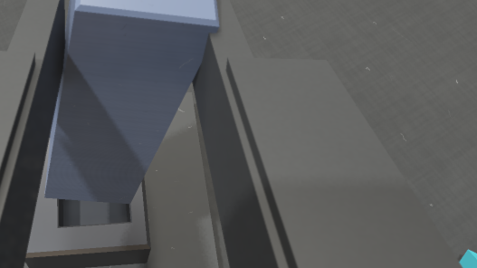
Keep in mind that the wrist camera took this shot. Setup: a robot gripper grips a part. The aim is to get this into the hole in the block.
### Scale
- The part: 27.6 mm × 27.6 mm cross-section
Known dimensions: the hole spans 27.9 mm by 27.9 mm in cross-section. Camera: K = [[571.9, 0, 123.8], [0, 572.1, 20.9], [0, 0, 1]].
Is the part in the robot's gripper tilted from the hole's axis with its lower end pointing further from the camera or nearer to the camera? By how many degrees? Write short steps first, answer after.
If it were straight, the part would be seen about 20° from end-on
It's seen about 24° from end-on
Its rear end leans 24 - 20 = 4° further from the camera, so its lower end points nearer to the camera
So: Nearer, 4°

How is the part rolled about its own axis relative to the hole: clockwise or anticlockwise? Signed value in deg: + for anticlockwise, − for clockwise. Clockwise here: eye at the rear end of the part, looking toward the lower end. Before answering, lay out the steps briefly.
Across its lower end, its midline runs from (50, 158) to (127, 164)
Matched to the hole, that would run from (50, 161) to (127, 161)
So it's rolled about 5° clockwise
So: -5

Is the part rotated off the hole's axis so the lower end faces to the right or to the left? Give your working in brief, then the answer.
Lower end at (89, 161)
50 mm back along its center line: (111, 84)
If it were straight, that would be at (84, 95)
The difference has a component of 28.4 px to the right
At about 3.79 px/mm, that's 28.4 / 3.79 = 7.5 mm
Its rear end leans asin(7.5 / 50) = 9° that way, so its lower end points to the left
So: Left

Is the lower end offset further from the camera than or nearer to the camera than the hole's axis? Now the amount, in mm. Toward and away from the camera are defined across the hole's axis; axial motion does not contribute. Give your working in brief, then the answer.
Lower end at (89, 161), hole at (93, 188)
Gap along the axis ≈ 43.1 mm
Pushed straight in, it lands at (92, 198)
Its miss has a component of 10.2 px nearer to the camera
Scale that way ≈ 2.5 px/mm
Offset = 10.2 / 2.5 = 4.1 mm
So: Nearer, 4.1 mm
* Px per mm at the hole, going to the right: 2.5
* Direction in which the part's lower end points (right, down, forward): [-0.17, 0.60, 0.78]
